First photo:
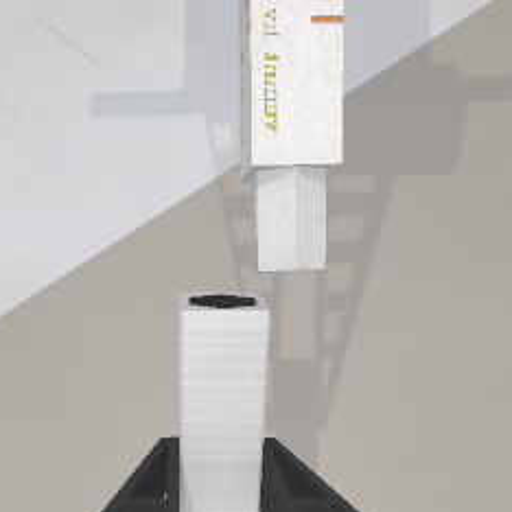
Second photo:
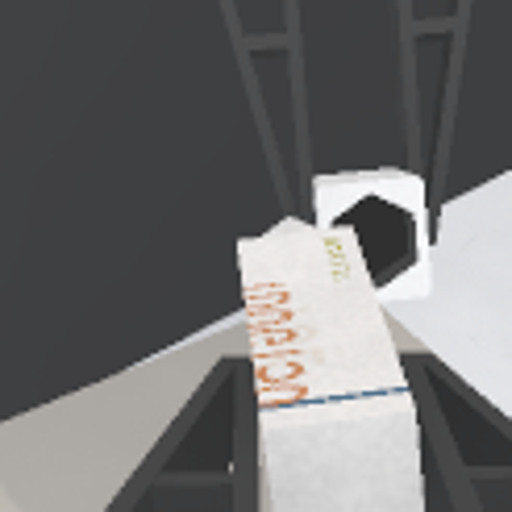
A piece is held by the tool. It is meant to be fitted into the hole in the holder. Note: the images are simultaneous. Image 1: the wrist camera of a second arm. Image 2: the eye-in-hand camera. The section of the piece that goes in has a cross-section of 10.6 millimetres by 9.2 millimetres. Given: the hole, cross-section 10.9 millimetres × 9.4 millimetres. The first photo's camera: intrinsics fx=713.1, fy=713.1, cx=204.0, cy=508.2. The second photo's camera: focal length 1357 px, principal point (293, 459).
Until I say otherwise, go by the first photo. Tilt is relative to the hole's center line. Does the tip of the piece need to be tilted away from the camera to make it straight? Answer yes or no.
yes

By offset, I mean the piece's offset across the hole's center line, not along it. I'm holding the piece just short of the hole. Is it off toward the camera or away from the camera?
It's off away from the camera.

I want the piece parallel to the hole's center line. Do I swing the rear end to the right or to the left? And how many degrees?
right, 4°

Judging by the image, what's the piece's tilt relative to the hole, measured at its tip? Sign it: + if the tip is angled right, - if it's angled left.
4°
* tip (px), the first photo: (288, 271)
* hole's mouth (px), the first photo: (222, 301)
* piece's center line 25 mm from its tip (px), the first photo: (287, 67)
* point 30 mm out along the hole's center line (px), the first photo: (229, 46)
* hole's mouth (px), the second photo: (374, 241)
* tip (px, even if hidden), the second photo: (294, 262)
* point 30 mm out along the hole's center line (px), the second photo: (394, 267)
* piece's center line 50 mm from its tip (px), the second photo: (335, 442)
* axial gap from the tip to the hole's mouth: 3.9 mm
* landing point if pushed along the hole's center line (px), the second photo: (294, 259)
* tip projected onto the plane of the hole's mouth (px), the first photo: (286, 300)

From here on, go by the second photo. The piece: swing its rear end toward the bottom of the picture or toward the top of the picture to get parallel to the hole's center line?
up

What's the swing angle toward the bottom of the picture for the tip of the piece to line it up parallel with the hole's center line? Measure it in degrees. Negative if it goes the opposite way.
10
